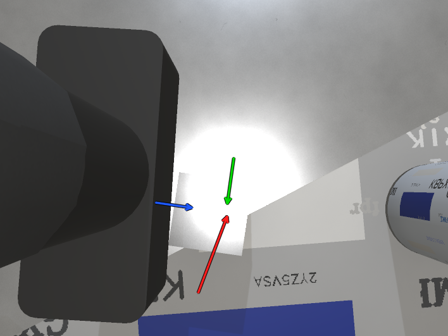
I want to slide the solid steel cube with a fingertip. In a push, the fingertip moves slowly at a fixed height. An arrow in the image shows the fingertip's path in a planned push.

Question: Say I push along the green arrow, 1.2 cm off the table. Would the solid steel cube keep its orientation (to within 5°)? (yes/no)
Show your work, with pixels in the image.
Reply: The push goes from (233, 158) to (227, 203).
In the image, it goes mostly down.
The center of mass is at (212, 211).
The push's line passes right of the center of mass.
Pushing down, right of the center of mass, turns it clockwise.
Answer: no
